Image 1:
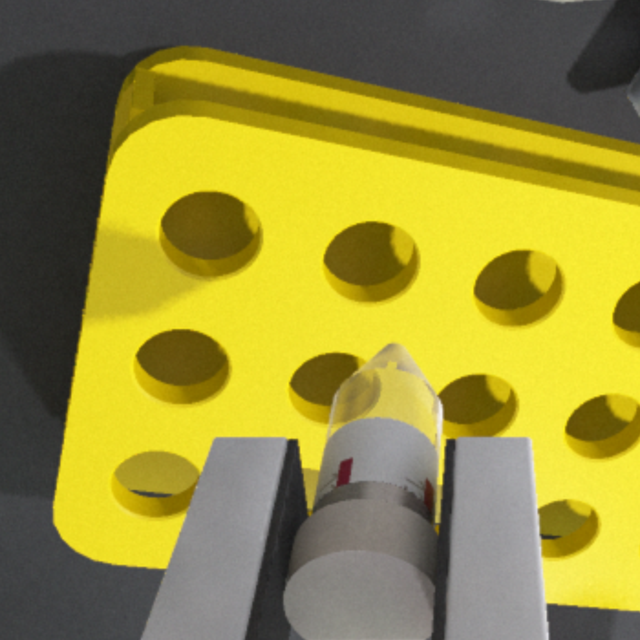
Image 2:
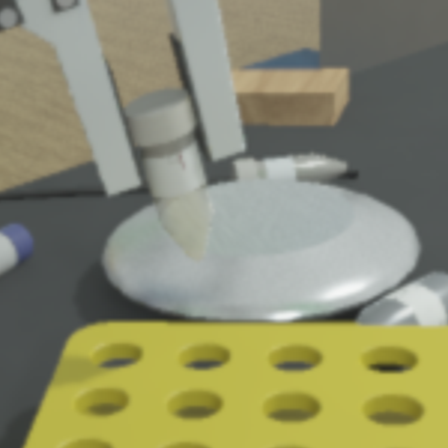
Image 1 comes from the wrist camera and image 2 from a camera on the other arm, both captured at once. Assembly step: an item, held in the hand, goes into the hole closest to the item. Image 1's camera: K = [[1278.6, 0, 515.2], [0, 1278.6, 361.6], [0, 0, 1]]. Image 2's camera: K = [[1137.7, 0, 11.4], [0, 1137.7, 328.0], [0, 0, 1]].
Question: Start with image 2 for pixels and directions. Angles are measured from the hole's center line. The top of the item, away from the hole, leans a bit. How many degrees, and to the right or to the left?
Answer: 11° to the left
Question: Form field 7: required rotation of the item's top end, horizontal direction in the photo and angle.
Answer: Right, 11°
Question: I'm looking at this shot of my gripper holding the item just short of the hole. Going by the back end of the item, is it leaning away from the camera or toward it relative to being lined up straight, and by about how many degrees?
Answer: Toward the camera, 3°
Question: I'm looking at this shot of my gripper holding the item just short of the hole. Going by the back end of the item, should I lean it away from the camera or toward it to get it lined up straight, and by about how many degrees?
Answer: Away from the camera, 3°
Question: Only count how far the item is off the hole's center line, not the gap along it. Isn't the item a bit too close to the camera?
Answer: No
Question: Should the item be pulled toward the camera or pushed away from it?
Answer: pulled
